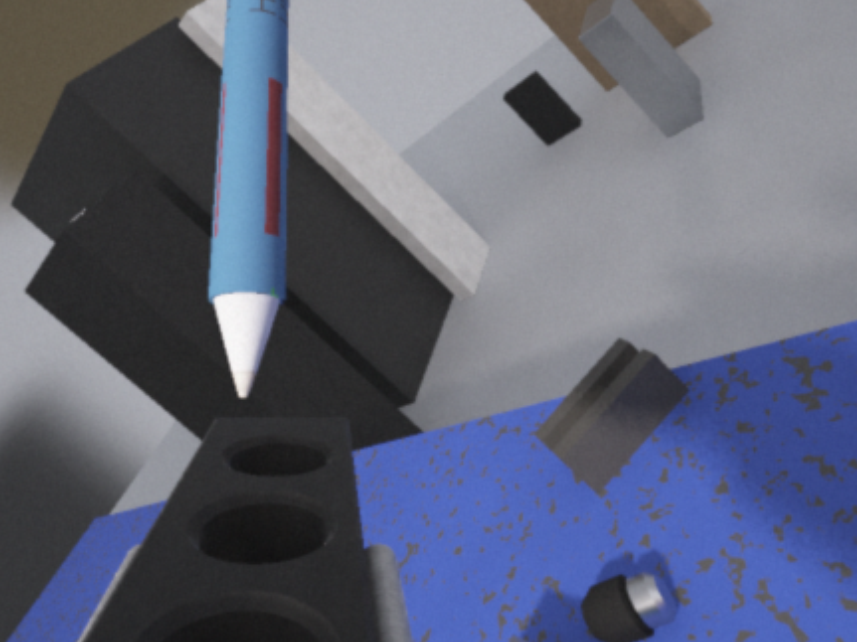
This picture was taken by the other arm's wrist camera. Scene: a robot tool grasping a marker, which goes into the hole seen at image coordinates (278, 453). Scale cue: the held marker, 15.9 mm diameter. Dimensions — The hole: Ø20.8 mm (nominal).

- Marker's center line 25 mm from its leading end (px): (248, 273)
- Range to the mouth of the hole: 13.6 cm
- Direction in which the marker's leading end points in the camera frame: [0.01, 0.93, -0.38]
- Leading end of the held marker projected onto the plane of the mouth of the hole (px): (243, 470)

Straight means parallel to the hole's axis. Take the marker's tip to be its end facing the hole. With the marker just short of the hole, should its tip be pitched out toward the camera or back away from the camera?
Back away from the camera

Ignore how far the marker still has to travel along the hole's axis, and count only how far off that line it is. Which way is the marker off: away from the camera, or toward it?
toward

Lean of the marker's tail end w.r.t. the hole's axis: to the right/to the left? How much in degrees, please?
1° right

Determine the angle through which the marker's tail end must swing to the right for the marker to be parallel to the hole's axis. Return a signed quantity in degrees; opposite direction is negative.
-1

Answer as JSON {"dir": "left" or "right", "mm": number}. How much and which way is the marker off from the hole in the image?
{"dir": "left", "mm": 7}

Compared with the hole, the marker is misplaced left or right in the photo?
Left
